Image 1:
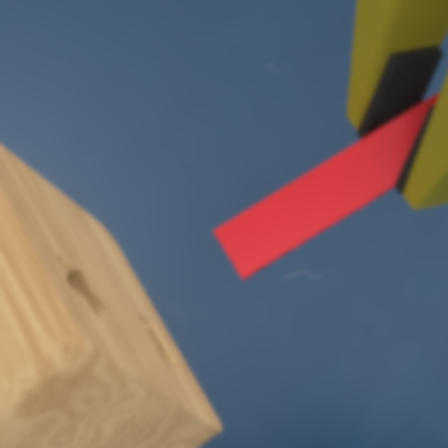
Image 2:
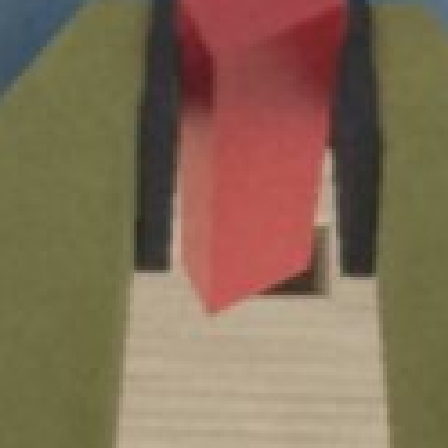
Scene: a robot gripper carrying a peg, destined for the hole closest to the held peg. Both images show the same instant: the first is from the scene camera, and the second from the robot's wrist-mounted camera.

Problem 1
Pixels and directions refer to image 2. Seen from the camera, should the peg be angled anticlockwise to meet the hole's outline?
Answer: No
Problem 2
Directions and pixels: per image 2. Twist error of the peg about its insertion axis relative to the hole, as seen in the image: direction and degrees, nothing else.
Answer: counterclockwise 28°
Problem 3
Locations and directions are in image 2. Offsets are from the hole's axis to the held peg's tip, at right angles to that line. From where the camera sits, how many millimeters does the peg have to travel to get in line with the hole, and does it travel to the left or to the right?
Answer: 2.9 mm, to the right
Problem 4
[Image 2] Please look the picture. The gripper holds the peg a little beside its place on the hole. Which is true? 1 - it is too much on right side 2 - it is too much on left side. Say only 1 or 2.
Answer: 2
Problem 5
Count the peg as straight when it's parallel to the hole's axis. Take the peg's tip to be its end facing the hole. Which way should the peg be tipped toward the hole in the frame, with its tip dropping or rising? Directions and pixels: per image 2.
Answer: rising
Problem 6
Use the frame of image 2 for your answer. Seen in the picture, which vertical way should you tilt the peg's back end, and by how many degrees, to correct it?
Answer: Down, 10°
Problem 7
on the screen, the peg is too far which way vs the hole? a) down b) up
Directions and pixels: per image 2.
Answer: a
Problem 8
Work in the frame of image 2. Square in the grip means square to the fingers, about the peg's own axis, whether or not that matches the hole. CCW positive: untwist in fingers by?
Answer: -28°
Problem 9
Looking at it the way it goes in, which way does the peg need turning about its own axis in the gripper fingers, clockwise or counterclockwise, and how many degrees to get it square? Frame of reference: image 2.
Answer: 28° clockwise
